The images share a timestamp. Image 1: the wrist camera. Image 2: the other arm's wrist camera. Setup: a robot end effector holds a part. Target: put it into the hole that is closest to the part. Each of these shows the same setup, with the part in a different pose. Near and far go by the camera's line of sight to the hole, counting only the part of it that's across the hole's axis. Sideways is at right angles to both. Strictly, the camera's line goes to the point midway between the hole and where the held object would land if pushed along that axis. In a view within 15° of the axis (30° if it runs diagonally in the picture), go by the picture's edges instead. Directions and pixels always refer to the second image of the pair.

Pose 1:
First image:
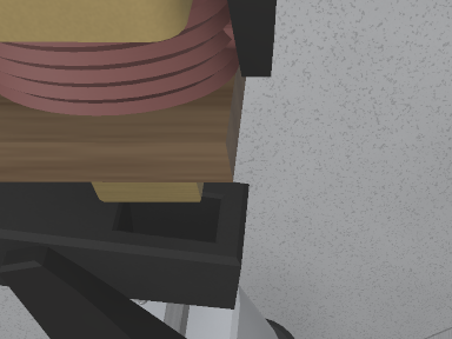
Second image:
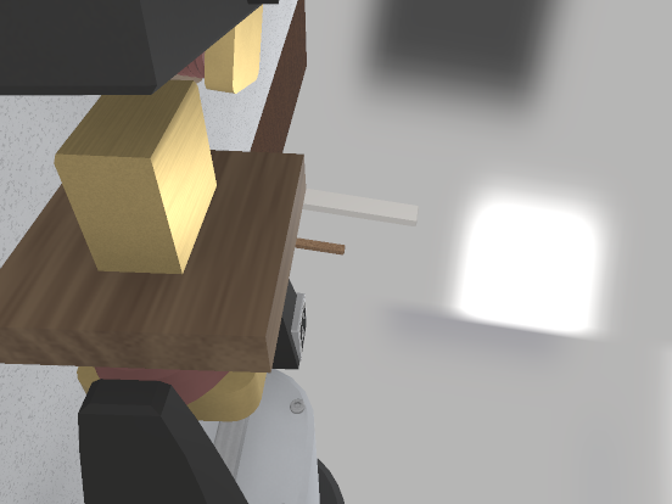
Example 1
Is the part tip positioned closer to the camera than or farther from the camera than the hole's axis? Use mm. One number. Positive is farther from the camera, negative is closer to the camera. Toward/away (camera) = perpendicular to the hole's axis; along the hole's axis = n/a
+4.1
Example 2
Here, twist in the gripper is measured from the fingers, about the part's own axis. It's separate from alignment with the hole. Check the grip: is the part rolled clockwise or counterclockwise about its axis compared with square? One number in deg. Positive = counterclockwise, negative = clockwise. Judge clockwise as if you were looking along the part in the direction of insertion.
0
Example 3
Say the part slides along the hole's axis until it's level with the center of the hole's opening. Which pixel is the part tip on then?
(117, 51)

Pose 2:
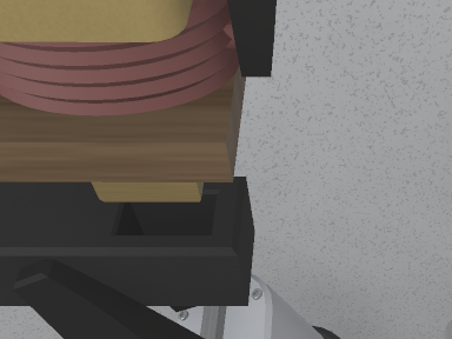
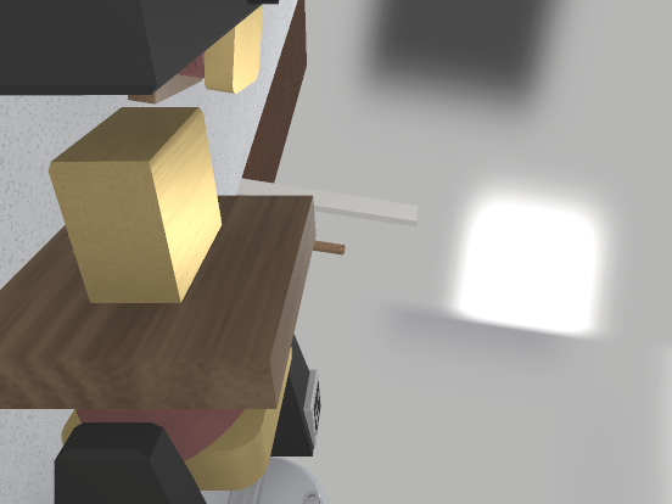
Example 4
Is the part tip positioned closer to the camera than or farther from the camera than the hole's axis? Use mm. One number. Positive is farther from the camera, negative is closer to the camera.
0.0
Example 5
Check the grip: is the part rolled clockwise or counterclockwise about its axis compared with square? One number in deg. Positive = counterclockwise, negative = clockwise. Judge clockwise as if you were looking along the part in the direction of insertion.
0
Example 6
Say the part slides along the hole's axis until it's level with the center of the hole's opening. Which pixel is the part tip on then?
(116, 57)
